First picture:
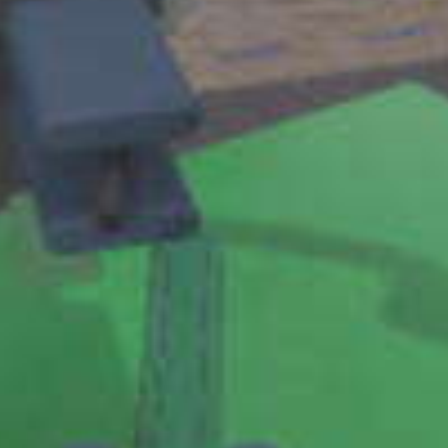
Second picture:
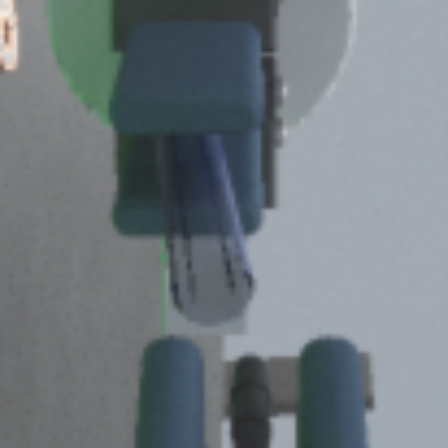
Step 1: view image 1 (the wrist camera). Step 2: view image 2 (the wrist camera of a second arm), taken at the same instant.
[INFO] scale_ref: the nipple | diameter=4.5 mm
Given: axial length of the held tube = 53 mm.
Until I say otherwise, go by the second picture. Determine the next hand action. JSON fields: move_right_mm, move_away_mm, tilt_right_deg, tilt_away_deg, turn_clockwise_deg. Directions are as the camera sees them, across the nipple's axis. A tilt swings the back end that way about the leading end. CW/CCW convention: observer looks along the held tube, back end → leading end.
{"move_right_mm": 4.4, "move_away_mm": 9.5, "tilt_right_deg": 6, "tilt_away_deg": -3, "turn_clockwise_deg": 0}
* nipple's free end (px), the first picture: (109, 224)
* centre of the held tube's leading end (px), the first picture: (187, 255)
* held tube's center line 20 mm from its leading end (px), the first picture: (181, 372)
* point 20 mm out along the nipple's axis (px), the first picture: (103, 326)
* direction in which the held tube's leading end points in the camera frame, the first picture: [0.05, -0.61, 0.79]
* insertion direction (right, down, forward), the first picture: [0.01, -0.53, 0.85]
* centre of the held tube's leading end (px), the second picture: (212, 289)
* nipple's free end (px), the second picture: (250, 367)
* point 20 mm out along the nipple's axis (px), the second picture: (250, 283)
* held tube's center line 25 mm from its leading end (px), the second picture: (198, 204)
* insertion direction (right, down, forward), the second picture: [0.00, 0.34, -0.94]
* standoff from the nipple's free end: 1 mm
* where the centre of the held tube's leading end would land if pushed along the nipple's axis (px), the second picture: (212, 291)
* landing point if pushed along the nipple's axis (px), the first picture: (187, 252)
